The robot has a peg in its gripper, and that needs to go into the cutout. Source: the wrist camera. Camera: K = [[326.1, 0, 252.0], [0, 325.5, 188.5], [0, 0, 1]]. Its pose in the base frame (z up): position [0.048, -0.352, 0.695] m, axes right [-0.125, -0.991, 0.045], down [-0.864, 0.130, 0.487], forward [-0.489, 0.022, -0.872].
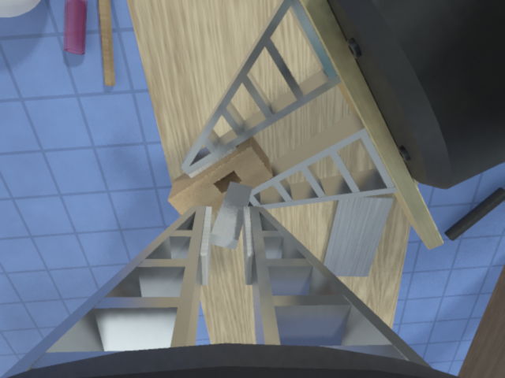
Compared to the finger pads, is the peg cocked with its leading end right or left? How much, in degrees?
right, 12°
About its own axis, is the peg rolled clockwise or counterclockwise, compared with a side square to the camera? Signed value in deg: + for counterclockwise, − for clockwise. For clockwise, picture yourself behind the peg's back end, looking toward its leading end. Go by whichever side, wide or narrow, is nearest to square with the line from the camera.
+5
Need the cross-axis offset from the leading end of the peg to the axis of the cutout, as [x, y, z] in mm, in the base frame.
[0.2, 4.0, 0.1]
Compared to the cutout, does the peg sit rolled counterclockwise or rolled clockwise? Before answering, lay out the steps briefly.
Across its leading end, its midline runs from (229, 186) to (251, 191)
Matched to the cutout, that would run from (231, 192) to (249, 184)
So it's rolled about 45° clockwise
So: clockwise
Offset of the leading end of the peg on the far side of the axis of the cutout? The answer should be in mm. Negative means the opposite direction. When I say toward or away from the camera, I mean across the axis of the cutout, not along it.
-0.3
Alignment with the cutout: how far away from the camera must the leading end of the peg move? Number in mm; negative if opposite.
+0.3
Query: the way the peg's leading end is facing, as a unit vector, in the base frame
[0.09, -0.21, -0.97]
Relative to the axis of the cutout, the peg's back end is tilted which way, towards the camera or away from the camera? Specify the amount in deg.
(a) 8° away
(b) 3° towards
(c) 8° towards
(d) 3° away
a
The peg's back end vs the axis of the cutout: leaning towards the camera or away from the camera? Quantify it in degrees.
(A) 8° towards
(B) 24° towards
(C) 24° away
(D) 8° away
D
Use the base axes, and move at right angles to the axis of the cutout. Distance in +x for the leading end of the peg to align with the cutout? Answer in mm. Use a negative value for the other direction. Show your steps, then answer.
Move right ≈ -4.0 mm, along [-0.13, -0.99, -0.01]
Move away from the camera ≈ 0.3 mm, along [-0.99, 0.13, 0.01]
x: -4.0 × -0.13 + 0.3 × -0.99 = 0.2 mm
So: +0.2
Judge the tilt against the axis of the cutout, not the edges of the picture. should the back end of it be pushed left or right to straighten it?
right
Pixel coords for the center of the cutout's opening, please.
(227, 182)
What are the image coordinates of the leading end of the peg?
(240, 188)
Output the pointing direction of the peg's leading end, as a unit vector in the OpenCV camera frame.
[0.16, -0.58, 0.80]
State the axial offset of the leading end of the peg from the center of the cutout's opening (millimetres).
5.1 mm
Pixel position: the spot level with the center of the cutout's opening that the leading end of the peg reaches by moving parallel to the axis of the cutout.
(240, 181)
